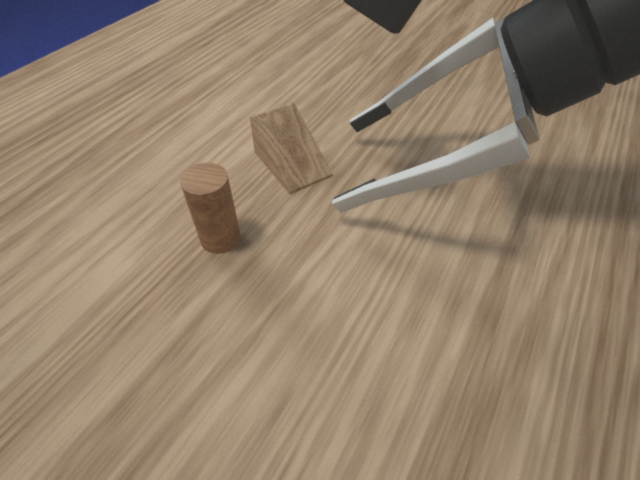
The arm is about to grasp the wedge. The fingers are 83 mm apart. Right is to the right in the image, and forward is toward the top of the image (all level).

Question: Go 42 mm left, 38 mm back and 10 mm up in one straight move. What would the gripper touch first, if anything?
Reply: Nothing
